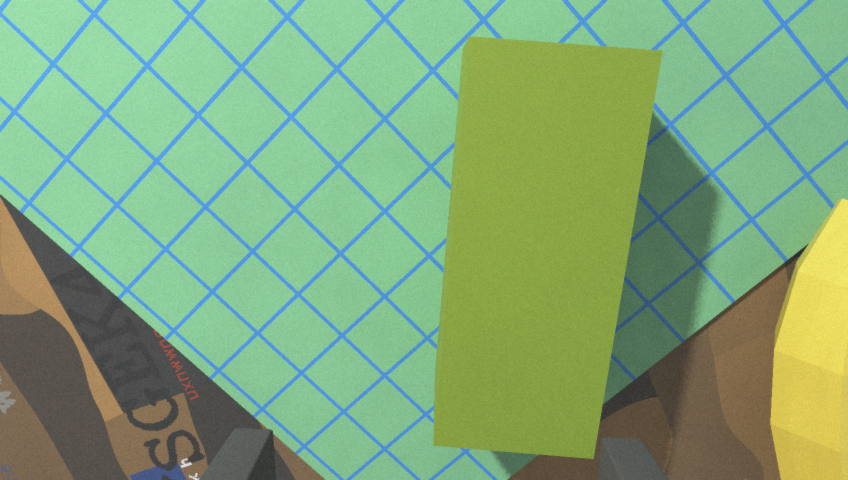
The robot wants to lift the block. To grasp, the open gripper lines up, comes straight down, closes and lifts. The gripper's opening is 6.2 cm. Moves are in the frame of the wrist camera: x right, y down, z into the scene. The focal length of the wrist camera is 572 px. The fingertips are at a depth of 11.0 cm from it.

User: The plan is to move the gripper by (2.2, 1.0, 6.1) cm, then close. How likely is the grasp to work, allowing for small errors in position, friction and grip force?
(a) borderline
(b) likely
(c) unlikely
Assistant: c

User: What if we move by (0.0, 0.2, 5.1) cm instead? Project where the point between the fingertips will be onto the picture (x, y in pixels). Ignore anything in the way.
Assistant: (431, 410)

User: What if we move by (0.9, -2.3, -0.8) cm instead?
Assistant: (489, 368)
